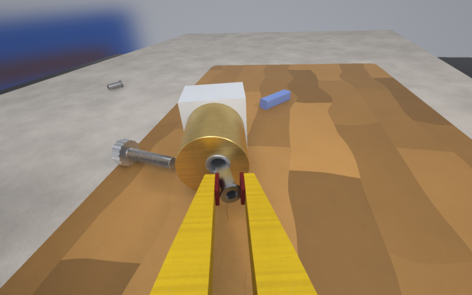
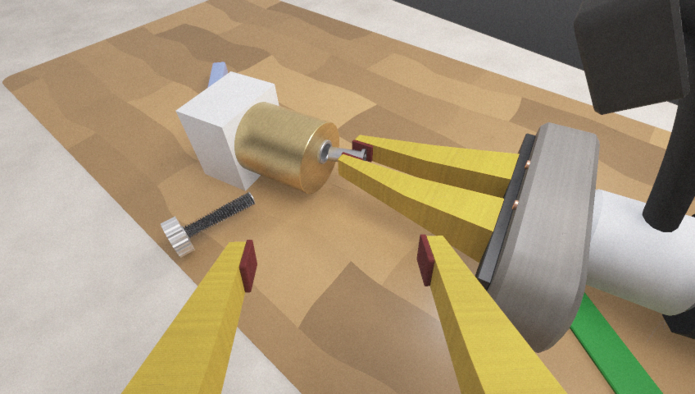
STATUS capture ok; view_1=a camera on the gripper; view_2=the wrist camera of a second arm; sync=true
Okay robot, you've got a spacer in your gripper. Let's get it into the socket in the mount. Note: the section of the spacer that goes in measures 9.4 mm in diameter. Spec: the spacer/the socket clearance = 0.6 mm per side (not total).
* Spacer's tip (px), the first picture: (222, 169)
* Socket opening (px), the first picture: (218, 165)
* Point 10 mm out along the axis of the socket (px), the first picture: (217, 176)
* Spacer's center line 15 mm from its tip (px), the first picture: (227, 184)
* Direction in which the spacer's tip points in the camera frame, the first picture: [-0.27, -0.52, 0.81]
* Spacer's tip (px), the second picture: (330, 153)
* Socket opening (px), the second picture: (326, 152)
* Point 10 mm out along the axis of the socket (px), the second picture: (339, 157)
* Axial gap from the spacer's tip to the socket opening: 1.2 mm
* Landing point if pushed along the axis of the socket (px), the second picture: (328, 153)
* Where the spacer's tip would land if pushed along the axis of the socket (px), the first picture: (222, 168)

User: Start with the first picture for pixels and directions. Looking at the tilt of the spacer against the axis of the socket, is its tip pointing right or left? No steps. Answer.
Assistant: Left

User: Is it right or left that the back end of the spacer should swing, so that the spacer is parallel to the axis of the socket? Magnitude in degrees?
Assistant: 13° left

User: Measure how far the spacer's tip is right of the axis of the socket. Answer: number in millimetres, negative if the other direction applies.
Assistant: +2.7

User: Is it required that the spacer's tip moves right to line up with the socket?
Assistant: No

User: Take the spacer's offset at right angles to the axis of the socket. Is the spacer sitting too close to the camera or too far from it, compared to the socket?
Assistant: Too far

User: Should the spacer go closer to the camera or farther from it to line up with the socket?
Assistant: Closer
